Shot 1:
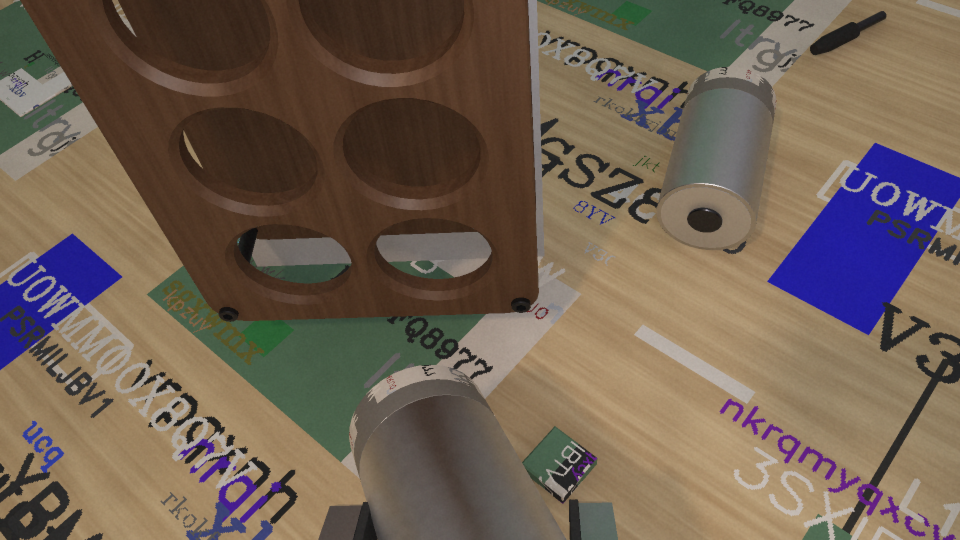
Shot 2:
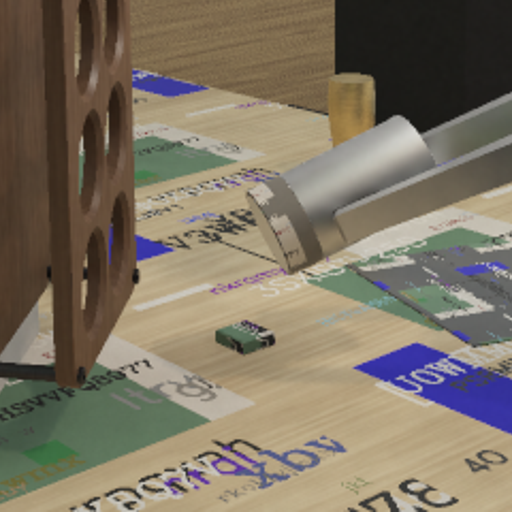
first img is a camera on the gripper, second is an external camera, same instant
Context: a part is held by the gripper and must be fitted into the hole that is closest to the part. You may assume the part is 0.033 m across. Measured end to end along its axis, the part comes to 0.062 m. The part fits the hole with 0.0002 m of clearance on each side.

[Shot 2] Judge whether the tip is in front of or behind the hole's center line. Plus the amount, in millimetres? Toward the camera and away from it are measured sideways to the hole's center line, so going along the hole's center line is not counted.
In front, 1.7 mm

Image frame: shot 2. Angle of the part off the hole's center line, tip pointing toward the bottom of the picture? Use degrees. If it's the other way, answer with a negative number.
29

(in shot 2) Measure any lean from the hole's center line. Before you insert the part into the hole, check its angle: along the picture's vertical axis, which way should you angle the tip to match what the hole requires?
Up

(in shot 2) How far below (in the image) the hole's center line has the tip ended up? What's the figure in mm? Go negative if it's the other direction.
-5.7

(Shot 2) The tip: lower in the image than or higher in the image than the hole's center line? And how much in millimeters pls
Higher, 5.7 mm

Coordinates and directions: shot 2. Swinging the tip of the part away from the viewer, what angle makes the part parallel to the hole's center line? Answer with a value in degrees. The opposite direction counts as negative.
15

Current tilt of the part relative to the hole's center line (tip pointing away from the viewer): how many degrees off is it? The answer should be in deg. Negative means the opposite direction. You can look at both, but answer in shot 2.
-15
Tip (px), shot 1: [418, 424]
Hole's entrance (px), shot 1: [433, 261]
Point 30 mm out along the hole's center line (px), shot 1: [426, 353]
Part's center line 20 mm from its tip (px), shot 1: [442, 479]
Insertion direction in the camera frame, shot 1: [0.02, -0.79, 0.61]
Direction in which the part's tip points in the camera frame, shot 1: [-0.32, -0.42, 0.85]
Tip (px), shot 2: [267, 234]
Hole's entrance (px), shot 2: [119, 242]
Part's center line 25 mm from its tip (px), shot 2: [330, 202]
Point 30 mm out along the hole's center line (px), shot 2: [202, 247]
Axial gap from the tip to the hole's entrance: 53.1 mm
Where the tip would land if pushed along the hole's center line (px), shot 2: [119, 226]
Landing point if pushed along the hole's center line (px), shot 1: [431, 248]
